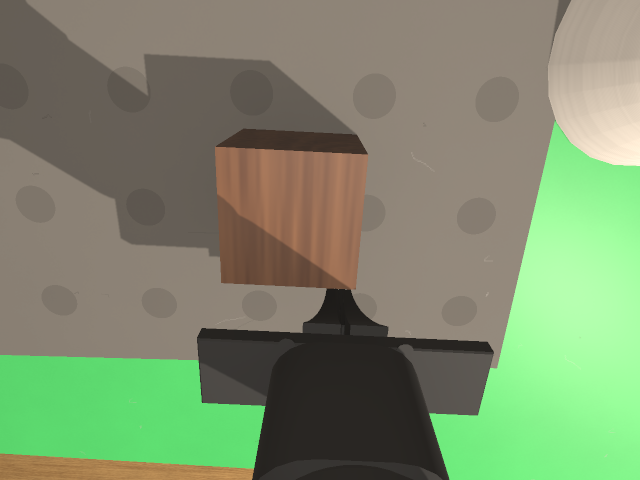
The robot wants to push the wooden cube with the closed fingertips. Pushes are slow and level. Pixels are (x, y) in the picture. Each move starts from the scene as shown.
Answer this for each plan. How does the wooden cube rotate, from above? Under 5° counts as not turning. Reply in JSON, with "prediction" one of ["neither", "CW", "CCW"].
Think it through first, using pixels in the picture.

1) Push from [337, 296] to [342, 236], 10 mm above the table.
Center of mass: [294, 202]
Looking along the push, its line passes 18 mm right of the center of mass.
Pushing on the right turns it counterclockwise.
Answer: {"prediction": "CCW"}

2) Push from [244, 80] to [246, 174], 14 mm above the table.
Center of mass: [294, 202]
Looking along the push, its line passes 18 mm right of the center of mass.
Pushing on the right turns it counterclockwise.
Answer: {"prediction": "CCW"}
